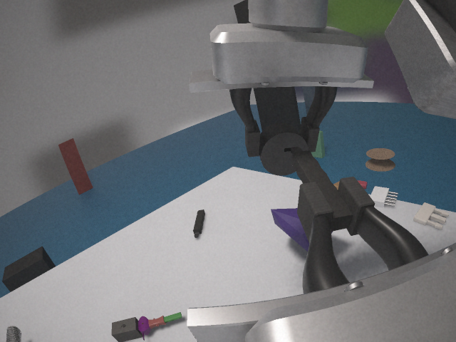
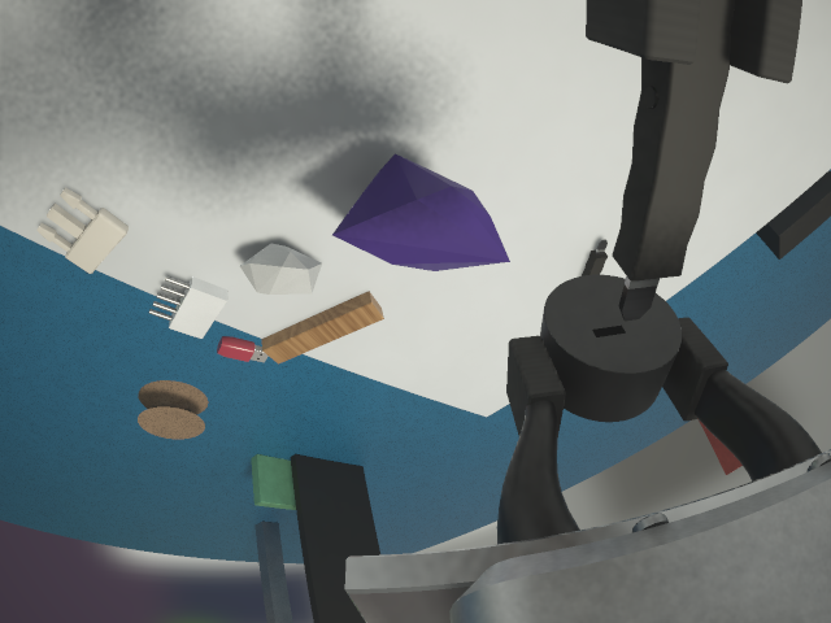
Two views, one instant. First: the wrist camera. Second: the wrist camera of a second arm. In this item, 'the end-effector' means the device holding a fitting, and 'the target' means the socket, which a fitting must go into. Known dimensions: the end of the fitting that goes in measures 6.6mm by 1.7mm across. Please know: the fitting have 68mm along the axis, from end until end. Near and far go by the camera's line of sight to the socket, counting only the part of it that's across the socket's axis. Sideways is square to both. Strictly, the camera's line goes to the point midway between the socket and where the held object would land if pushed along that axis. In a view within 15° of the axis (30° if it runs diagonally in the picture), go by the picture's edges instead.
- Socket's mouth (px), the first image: x=289, y=149
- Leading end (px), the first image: x=294, y=147
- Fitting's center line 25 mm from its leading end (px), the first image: x=307, y=168
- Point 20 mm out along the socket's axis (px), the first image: x=299, y=164
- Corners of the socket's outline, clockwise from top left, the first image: x=284, y=148, x=295, y=147, x=295, y=150, x=284, y=151
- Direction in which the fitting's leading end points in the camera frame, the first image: [-0.07, -0.53, 0.84]
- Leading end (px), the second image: x=631, y=318
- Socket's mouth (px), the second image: x=609, y=331
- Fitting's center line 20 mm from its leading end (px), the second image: x=655, y=232
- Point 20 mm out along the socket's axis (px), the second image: x=628, y=256
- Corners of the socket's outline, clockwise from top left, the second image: x=592, y=329, x=621, y=325, x=626, y=333, x=596, y=337
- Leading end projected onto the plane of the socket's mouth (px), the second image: x=620, y=351
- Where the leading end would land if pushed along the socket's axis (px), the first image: x=289, y=141
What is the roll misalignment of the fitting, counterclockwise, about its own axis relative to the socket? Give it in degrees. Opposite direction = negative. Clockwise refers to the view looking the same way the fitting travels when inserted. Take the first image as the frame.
0
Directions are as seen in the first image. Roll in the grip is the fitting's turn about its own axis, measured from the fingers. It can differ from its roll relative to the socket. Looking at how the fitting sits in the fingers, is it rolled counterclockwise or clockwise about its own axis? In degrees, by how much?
0 degrees
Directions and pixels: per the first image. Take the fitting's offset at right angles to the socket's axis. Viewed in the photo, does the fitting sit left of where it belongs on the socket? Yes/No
No
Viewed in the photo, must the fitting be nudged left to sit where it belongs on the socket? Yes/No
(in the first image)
Yes
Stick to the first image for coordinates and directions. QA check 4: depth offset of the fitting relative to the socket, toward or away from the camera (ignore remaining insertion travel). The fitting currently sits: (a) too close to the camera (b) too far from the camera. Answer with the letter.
a
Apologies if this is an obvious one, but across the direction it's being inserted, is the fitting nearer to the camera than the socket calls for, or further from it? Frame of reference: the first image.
nearer
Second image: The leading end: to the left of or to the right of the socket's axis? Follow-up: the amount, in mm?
3.8 mm right
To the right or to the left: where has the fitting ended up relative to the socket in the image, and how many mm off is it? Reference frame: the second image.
To the right, 3.8 mm
